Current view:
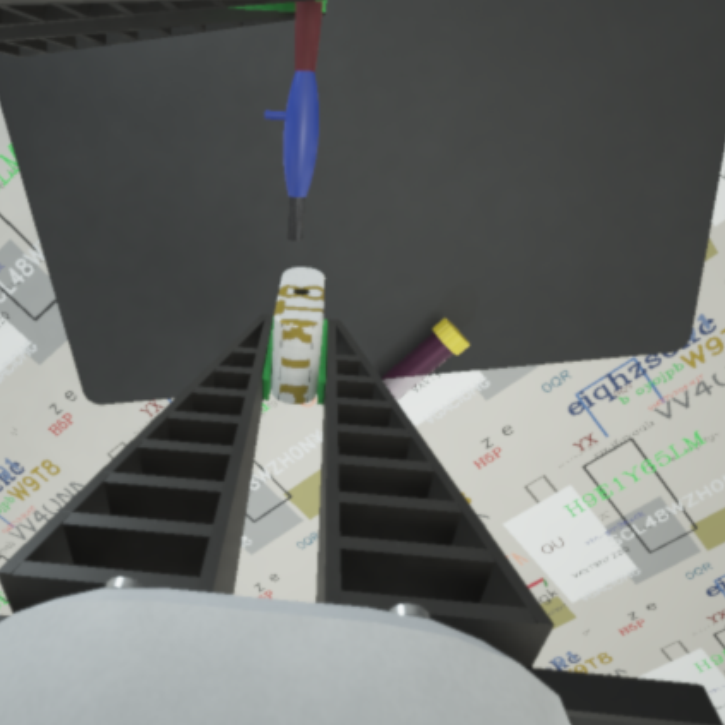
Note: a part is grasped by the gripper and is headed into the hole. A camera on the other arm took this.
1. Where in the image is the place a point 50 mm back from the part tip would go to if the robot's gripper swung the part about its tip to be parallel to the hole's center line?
[306, 13]
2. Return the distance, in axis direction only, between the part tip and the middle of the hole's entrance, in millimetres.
11.9 mm
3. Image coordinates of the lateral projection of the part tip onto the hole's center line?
[304, 247]
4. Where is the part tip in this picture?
[294, 239]
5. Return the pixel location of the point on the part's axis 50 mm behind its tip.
[308, 17]
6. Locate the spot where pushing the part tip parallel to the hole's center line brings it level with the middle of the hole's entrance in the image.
[292, 282]
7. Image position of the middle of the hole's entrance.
[301, 291]
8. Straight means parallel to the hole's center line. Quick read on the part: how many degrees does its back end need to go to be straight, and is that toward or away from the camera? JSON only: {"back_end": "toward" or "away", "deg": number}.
{"back_end": "toward", "deg": 7}
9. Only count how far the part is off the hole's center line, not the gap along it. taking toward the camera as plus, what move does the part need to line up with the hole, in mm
+5.8 mm
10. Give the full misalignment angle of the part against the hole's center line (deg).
7 degrees
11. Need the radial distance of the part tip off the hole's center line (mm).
6.3 mm
